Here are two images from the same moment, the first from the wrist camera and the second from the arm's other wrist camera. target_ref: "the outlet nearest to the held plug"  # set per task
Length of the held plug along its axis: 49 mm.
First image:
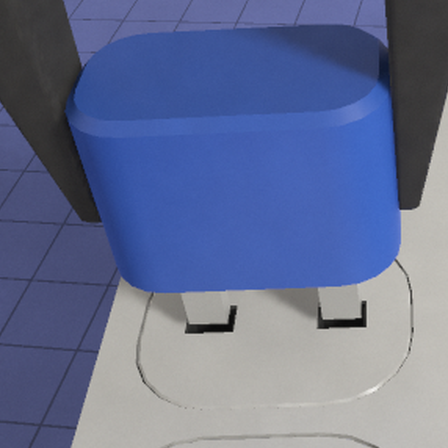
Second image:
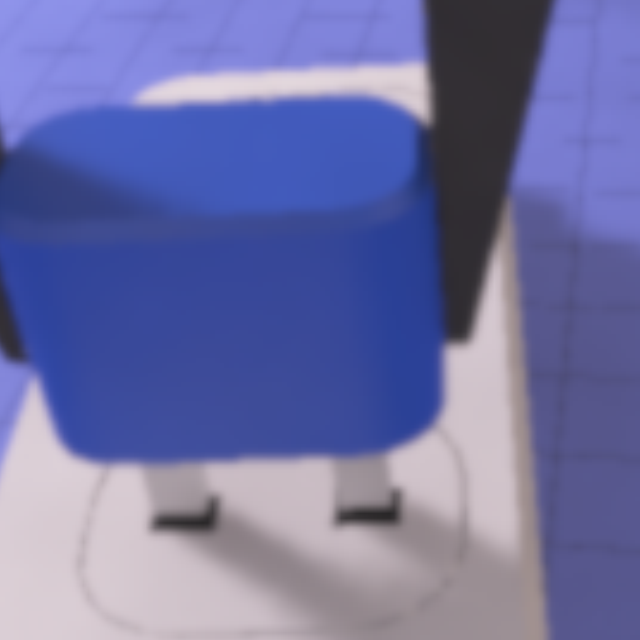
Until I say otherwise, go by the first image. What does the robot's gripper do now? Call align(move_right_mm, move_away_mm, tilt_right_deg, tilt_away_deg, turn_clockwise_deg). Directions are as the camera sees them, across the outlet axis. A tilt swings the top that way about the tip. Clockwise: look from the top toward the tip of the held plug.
align(-0.1, 0.5, 0, 0, 0)
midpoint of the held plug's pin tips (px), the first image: x=276, y=314
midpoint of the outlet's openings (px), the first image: x=276, y=317
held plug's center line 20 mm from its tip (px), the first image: x=259, y=226
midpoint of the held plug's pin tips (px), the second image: x=273, y=500
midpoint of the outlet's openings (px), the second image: x=276, y=510
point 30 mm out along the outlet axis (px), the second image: x=240, y=316
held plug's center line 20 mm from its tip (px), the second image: x=250, y=375
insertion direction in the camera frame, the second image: [0.06, 0.79, 0.61]
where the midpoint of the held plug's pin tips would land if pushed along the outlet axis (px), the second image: x=275, y=507
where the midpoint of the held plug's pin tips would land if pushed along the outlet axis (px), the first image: x=277, y=319
